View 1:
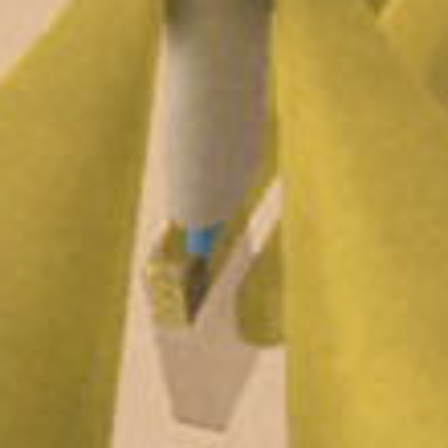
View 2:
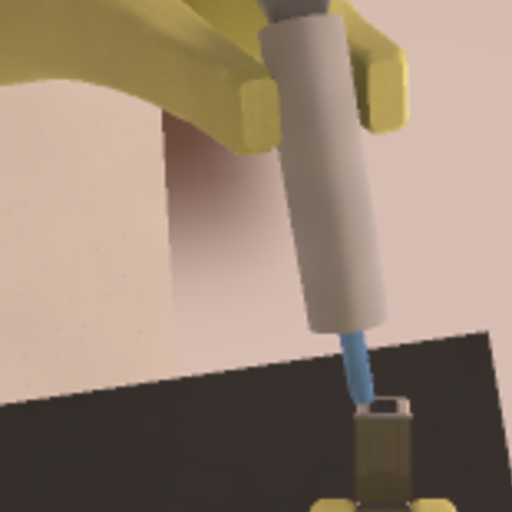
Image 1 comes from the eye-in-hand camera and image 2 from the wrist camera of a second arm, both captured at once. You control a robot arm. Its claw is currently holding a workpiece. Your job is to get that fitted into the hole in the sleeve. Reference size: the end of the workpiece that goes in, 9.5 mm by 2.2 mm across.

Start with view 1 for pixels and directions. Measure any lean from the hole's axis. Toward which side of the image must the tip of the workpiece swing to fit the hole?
Right
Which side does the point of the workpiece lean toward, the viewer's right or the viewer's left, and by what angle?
The viewer's left, 9°
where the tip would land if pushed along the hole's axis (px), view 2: (361, 405)
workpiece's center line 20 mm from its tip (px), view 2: (329, 203)
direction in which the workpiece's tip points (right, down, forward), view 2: [0.16, 0.95, 0.29]
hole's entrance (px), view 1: (191, 223)
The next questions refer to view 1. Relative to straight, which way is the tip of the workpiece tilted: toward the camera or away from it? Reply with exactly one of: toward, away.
away
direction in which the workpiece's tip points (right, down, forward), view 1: [-0.02, 0.79, 0.61]
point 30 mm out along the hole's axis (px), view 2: (383, 107)
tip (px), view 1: (209, 223)
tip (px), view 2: (361, 396)
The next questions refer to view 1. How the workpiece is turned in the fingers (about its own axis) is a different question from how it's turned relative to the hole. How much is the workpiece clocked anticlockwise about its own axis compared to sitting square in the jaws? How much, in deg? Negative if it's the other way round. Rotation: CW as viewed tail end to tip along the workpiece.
-14
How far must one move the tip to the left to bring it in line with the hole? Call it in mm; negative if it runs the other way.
2
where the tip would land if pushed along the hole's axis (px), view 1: (211, 230)
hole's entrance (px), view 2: (383, 406)
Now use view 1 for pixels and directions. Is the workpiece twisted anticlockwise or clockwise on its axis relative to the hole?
anticlockwise
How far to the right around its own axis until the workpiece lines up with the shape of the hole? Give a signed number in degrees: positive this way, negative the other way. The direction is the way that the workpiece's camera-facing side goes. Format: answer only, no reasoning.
-6
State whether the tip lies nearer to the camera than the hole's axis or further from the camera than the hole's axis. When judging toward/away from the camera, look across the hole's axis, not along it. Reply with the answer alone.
nearer
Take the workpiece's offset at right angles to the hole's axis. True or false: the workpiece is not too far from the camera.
True
